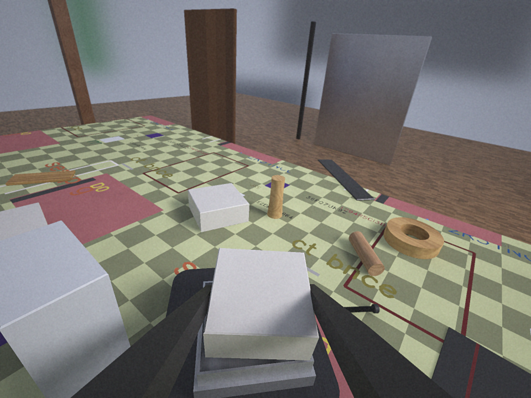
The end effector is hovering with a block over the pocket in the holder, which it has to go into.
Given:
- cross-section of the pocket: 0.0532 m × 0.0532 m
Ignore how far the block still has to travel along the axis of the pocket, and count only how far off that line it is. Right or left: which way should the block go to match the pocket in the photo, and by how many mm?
Left, 3.7 mm
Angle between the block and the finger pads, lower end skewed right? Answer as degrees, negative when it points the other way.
-5
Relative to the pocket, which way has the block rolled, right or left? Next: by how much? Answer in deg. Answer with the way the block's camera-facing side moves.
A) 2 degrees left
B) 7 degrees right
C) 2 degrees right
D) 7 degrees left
D
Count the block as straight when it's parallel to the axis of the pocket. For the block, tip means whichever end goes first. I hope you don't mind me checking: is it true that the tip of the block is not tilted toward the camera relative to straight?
Yes
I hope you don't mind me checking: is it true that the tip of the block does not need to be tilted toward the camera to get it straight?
No
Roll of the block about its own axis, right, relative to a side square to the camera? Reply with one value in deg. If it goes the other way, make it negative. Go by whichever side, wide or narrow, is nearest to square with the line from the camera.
+6
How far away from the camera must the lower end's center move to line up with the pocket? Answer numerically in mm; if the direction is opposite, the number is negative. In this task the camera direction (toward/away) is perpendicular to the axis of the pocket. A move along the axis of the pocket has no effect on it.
+0.2
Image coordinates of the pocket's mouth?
(251, 316)
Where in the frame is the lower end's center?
(258, 311)
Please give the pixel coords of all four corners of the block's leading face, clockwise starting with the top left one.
(220, 273), (297, 277), (308, 359), (206, 356)
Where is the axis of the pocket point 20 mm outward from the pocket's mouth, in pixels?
(253, 291)
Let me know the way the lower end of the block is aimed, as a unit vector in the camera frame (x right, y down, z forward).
[-0.09, 0.81, 0.58]
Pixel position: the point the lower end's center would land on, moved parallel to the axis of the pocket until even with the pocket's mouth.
(258, 317)
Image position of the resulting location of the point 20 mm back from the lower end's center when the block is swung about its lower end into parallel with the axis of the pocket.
(260, 285)
